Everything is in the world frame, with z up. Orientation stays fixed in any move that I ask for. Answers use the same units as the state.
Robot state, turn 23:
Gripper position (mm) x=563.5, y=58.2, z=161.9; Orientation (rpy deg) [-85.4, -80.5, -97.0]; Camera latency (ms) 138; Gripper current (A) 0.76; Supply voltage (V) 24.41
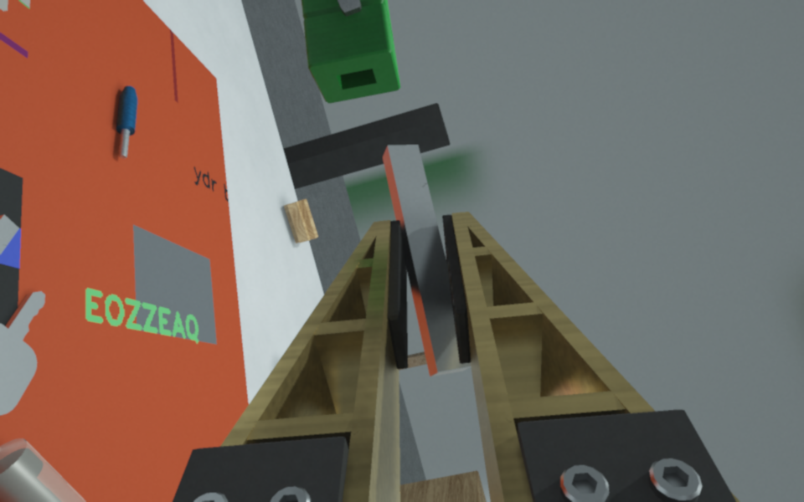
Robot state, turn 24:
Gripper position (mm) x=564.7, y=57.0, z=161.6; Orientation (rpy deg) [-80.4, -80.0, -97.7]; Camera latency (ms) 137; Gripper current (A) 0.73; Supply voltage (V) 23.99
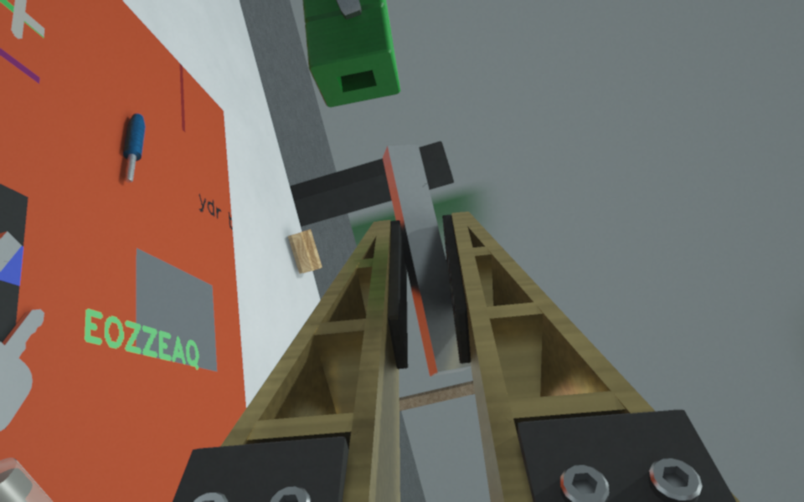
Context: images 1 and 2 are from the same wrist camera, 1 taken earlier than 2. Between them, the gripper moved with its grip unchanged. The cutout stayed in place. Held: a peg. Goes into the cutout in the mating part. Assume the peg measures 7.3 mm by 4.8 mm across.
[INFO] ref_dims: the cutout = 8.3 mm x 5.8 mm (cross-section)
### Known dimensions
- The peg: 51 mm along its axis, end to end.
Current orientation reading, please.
[-80.4, -80.0, -97.7]
